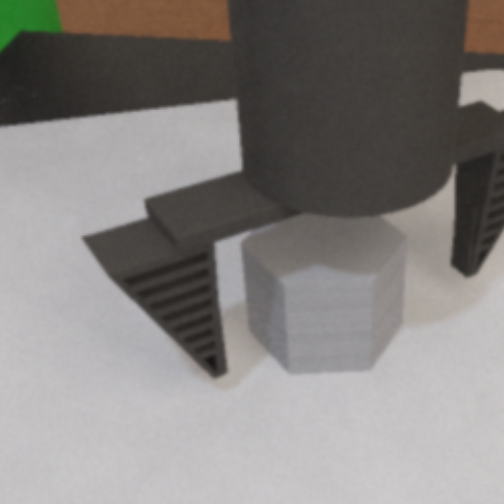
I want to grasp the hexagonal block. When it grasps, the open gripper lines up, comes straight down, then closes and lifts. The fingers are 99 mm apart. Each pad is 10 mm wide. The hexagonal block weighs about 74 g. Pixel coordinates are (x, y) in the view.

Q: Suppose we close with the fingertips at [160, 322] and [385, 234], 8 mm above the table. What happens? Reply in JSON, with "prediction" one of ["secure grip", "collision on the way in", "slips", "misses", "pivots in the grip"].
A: {"prediction": "slips"}
